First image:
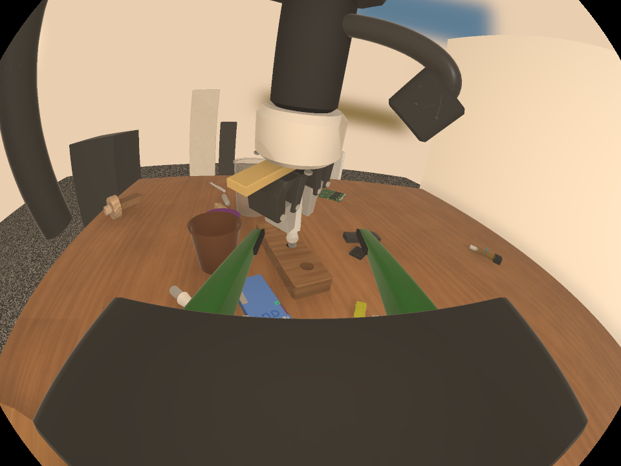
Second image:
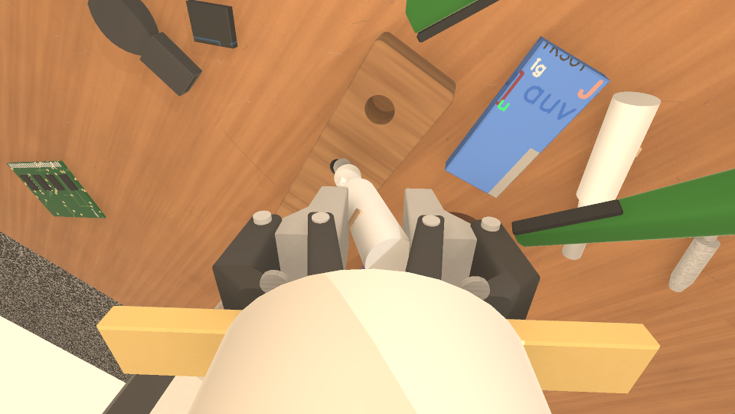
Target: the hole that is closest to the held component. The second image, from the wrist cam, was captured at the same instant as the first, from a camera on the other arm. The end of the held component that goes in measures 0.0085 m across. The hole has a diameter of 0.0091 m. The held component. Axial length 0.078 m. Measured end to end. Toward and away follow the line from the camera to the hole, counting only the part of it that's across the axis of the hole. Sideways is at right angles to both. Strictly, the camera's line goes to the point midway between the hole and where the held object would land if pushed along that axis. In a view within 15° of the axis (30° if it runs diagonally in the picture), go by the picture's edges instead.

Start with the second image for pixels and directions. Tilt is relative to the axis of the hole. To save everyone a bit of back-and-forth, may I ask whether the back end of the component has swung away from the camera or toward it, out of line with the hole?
Toward
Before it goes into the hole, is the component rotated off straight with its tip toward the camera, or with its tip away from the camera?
It's rotated with its tip away from the camera.
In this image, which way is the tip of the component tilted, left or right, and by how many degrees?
Left, 17 degrees
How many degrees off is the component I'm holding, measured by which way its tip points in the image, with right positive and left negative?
-17°
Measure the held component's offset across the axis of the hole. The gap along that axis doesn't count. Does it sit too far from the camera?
No.
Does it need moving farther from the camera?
Yes.
